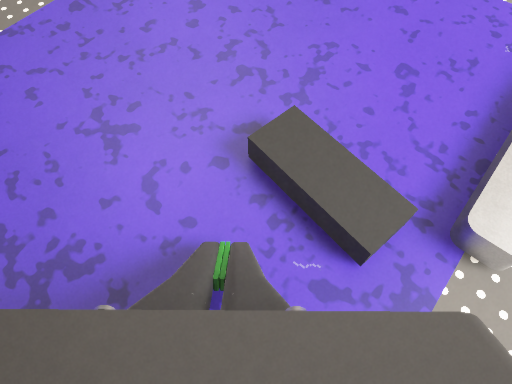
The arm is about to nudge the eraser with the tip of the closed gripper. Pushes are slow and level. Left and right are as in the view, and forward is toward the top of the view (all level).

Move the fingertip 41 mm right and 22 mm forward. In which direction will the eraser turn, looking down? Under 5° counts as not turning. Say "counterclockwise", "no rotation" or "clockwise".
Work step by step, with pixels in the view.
The push goes from (225, 246) to (345, 186).
In the view, it goes mostly right.
The center of mass is at (325, 180).
The push's line passes below the center of mass.
Pushing right, below the center of mass, turns it counterclockwise.
Answer: counterclockwise
